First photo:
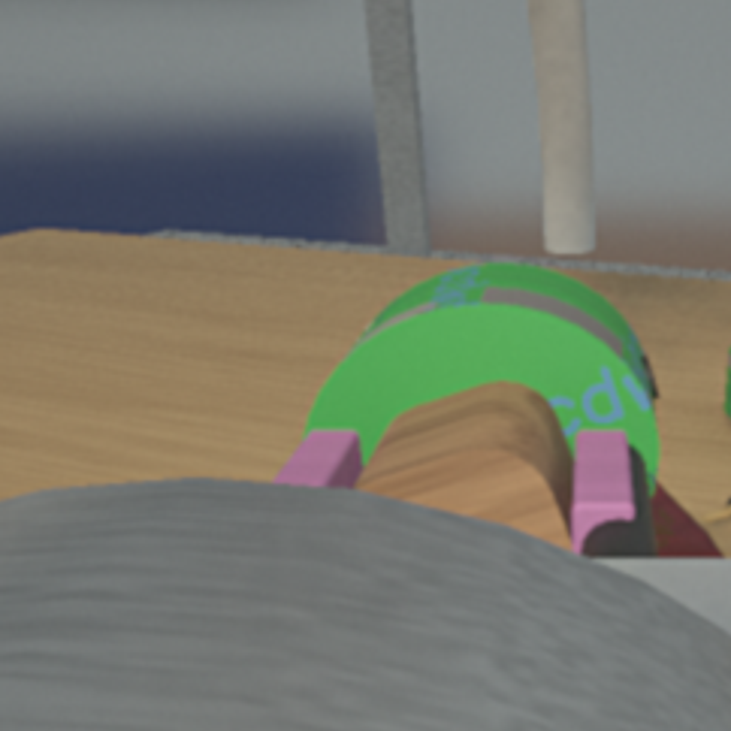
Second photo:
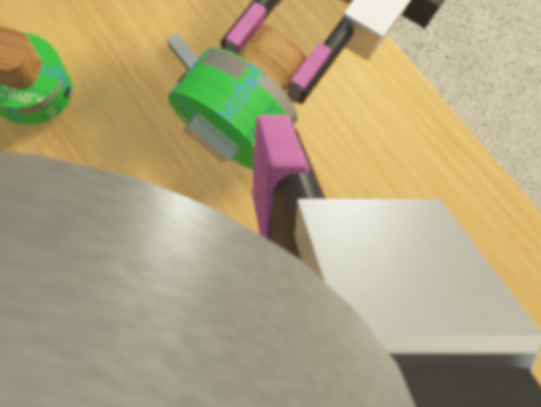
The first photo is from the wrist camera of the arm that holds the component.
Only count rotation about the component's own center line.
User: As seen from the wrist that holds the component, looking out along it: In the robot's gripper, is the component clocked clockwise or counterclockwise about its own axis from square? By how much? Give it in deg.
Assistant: 19° counterclockwise

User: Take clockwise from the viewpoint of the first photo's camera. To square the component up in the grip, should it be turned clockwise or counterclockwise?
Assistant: Clockwise
